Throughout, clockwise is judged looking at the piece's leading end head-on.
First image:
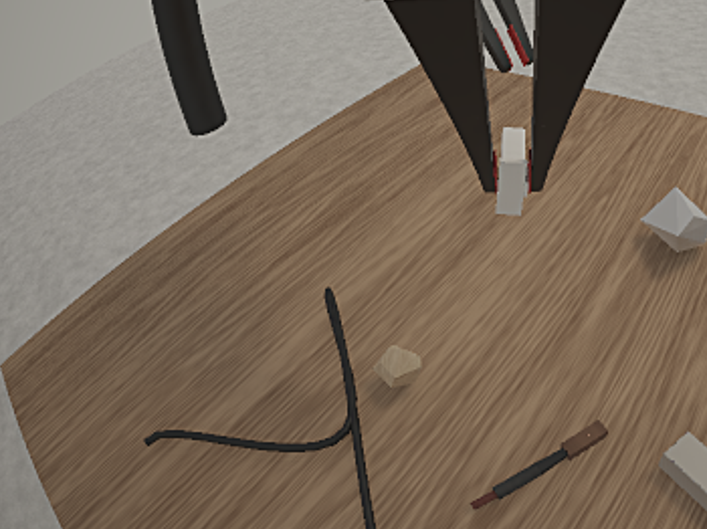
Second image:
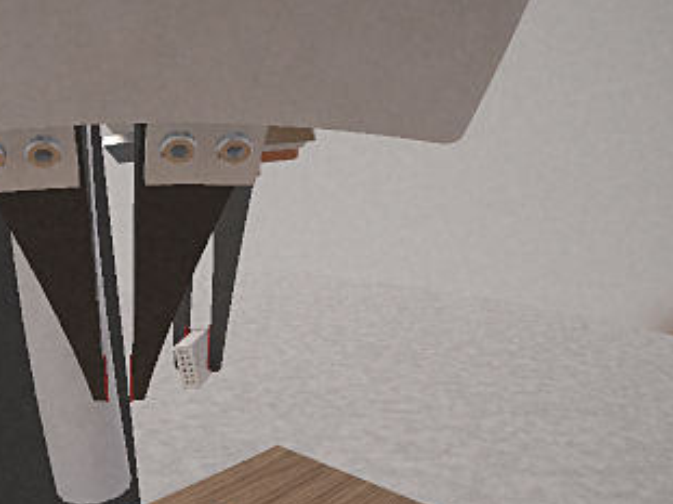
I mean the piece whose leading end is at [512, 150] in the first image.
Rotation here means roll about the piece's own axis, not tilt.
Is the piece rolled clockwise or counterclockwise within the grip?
Counterclockwise

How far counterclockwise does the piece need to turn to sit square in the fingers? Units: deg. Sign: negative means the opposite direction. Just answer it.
-6
